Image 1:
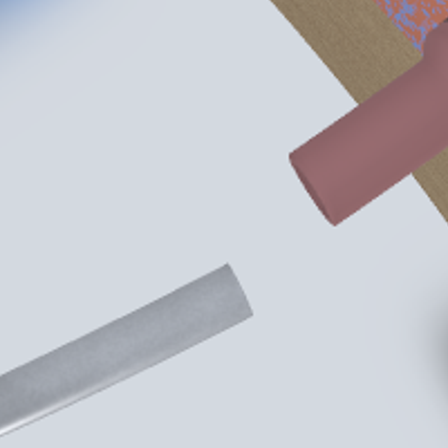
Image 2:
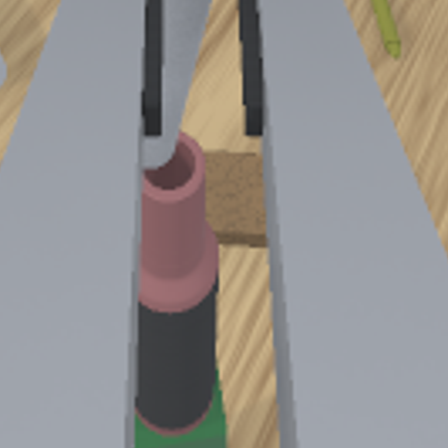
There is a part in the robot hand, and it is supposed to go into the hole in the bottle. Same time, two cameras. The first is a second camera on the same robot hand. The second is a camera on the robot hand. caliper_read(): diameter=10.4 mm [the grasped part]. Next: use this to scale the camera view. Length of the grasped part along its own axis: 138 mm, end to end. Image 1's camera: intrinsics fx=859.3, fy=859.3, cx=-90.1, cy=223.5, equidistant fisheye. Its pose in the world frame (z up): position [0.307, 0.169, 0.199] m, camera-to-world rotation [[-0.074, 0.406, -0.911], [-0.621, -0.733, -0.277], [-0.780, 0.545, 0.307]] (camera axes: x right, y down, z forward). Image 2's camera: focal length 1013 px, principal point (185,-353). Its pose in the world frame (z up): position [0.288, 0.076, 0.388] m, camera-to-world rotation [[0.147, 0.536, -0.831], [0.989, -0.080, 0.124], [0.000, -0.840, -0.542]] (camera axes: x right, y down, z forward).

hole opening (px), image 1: (310,190)
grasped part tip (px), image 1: (240,289)
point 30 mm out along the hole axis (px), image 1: (174,281)
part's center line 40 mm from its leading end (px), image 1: (39,388)
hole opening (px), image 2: (168,163)
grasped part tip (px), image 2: (148,141)
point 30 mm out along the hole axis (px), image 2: (167,74)
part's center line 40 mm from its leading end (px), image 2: (177,9)
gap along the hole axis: 20 mm
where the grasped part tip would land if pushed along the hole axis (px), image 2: (150,200)
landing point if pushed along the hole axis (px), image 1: (335,226)

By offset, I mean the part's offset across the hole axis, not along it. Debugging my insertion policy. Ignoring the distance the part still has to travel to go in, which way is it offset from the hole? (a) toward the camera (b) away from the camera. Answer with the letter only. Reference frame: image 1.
a

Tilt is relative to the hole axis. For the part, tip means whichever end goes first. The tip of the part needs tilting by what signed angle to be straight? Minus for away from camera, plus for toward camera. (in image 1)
+6°

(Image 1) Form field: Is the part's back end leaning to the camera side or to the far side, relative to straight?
The back end leans 6° to the camera side.

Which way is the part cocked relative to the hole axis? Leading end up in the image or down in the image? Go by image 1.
down

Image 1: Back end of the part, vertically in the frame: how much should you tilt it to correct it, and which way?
6°, down

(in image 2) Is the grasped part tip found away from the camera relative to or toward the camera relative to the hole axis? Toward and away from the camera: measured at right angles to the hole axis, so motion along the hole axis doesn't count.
toward
